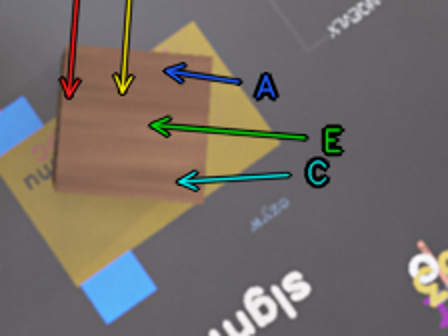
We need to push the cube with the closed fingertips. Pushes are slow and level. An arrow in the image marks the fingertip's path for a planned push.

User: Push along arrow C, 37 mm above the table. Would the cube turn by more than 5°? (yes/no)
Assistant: yes

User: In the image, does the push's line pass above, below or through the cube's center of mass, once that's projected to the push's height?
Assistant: Below it

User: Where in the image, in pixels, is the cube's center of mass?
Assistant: (124, 123)
